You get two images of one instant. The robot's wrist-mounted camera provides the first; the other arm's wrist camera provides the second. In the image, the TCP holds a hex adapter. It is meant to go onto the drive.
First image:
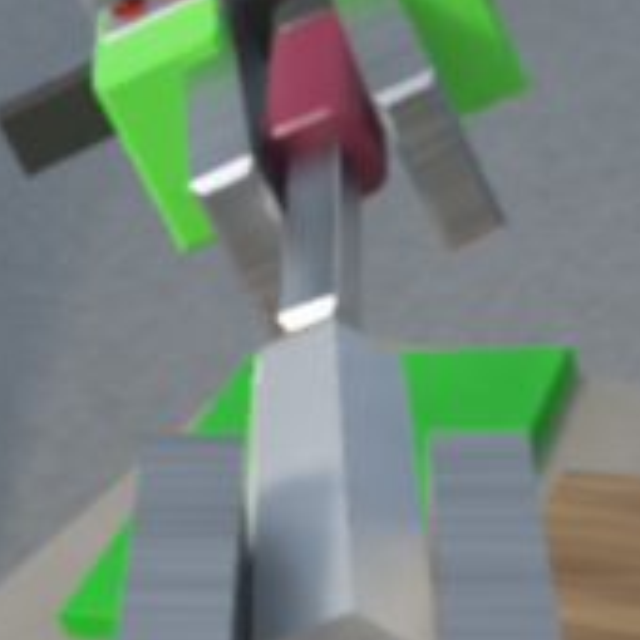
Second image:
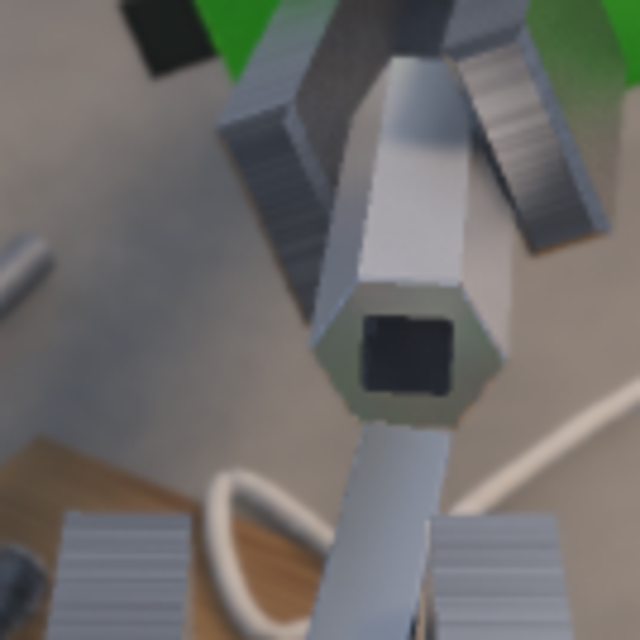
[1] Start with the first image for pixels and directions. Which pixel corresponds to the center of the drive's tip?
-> x=320, y=338
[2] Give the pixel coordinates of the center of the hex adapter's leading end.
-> x=326, y=390
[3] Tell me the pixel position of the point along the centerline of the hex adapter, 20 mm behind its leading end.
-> x=333, y=535
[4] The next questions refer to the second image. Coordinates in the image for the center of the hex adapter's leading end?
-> x=407, y=355
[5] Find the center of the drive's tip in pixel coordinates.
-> x=408, y=459
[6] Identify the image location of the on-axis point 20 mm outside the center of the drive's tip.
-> x=441, y=317
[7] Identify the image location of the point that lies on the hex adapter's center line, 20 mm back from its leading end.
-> x=422, y=220
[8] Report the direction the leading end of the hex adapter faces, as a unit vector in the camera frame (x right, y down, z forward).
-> [-0.11, 0.38, -0.92]
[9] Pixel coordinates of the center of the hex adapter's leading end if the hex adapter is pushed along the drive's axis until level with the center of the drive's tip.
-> x=386, y=434
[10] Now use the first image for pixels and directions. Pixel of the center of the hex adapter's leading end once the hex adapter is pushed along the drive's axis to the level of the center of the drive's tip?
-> x=327, y=318
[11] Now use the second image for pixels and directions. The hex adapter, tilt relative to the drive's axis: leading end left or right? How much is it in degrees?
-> 4 degrees right
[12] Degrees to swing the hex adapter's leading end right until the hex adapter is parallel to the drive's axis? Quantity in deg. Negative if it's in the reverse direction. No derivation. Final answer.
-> -4
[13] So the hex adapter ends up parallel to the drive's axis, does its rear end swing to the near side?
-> No
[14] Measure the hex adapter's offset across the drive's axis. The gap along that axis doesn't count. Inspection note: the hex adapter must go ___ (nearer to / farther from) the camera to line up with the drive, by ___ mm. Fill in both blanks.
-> Farther from, 1.5 mm
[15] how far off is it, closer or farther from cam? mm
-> closer, 1.5 mm
